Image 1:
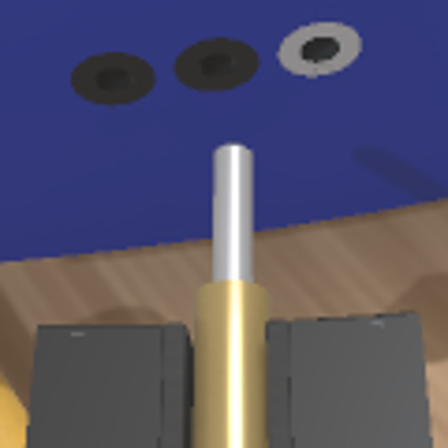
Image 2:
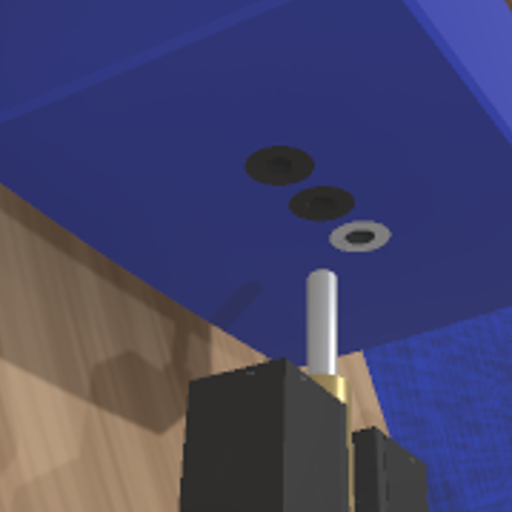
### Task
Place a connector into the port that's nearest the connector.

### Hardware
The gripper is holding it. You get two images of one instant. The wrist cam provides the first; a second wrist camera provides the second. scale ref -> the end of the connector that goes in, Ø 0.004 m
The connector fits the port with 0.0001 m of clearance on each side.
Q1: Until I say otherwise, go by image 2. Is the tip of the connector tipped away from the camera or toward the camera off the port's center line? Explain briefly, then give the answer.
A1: If it were straight, the connector would be seen about 62° from end-on
It's seen about 56° from end-on
Its rear end leans 62 - 56 = 6° toward the camera, so its tip points away from the camera
Answer: Away

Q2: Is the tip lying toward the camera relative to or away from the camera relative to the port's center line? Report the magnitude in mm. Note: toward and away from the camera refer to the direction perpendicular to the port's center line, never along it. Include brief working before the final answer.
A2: Image 2: tip at [322, 274], port at [322, 204]
Image 1: tip at [233, 150], port at [216, 65]
Let g be the gap along the axis, d the offset away from image 2's camera, and s the offset to the right in image 2
s ≈ -0.6 mm
In image 2 it looks 10.1 mm out along the axis: 0.85 g + 0.53 d = 10.1
In image 1 it looks 0.5 mm across the axis (right is positive): 0.9 d + 0.44 s = 0.5
Solving: g = 11.4 mm, d = 0.8 mm
Answer: Away, 0.8 mm

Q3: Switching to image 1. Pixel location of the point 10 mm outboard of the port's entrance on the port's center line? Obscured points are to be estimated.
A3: [226, 136]

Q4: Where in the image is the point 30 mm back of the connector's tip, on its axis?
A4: [232, 406]

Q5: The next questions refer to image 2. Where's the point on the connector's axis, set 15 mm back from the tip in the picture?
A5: [322, 366]

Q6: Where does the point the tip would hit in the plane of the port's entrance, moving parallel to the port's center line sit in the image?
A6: [317, 207]

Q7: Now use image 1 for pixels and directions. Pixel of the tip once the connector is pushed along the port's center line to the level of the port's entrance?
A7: [221, 70]
